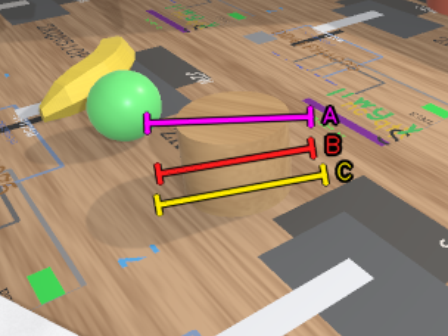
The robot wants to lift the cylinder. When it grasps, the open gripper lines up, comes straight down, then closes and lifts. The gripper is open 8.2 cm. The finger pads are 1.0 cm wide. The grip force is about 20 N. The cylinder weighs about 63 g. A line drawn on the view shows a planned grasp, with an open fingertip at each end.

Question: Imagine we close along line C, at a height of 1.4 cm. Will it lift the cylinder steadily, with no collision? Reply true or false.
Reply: false
